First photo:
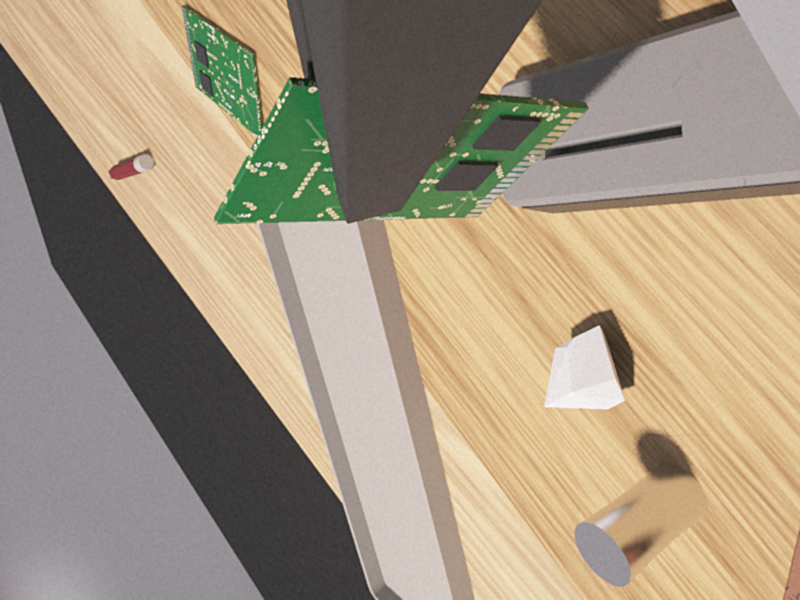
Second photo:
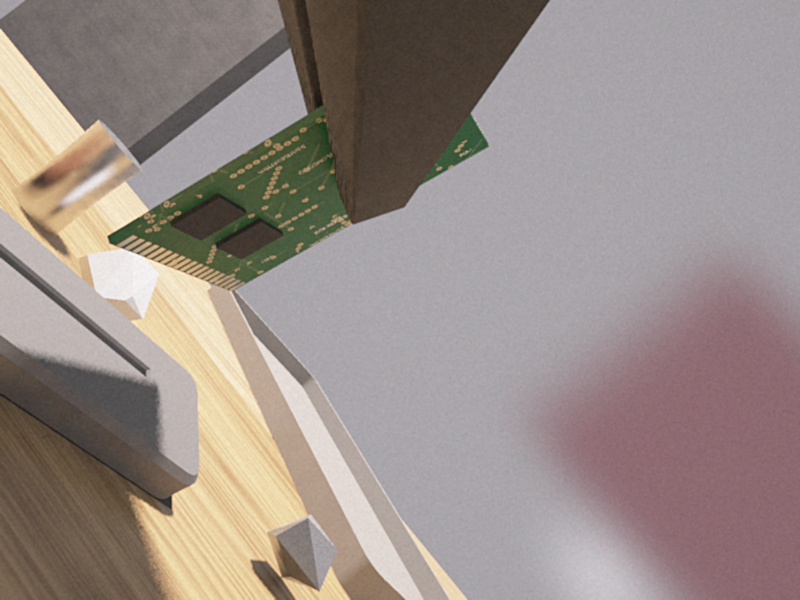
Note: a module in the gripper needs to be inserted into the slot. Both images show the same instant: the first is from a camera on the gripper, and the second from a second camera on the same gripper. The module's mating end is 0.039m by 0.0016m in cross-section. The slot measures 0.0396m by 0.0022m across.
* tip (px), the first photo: (527, 164)
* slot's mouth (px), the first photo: (604, 142)
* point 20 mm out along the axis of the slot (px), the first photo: (534, 141)
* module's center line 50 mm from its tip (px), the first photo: (312, 160)
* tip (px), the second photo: (176, 267)
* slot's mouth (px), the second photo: (79, 316)
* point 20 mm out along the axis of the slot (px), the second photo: (168, 266)
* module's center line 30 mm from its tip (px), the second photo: (308, 190)
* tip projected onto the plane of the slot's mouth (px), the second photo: (94, 312)
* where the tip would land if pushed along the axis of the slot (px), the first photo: (593, 163)
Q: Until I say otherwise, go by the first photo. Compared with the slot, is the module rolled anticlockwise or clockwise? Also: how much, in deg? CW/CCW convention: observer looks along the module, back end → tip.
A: anticlockwise, 29 degrees
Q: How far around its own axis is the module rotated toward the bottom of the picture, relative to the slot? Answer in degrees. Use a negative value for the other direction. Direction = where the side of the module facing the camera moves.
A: -29
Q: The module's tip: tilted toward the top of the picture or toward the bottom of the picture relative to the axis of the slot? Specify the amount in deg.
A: down, 2 degrees
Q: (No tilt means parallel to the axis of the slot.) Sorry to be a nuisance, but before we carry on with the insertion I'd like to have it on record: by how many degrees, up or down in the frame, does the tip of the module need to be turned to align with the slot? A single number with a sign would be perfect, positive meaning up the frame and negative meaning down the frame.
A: +2°
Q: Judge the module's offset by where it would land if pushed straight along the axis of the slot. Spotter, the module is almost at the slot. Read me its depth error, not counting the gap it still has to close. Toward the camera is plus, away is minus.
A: -3.1 mm
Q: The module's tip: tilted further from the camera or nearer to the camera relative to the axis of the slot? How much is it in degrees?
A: further, 2 degrees
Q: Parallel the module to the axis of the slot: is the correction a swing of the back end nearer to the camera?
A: no
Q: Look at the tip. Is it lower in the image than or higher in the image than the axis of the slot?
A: lower
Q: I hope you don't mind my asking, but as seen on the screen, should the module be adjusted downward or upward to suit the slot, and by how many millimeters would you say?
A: Upward, 4.6 mm
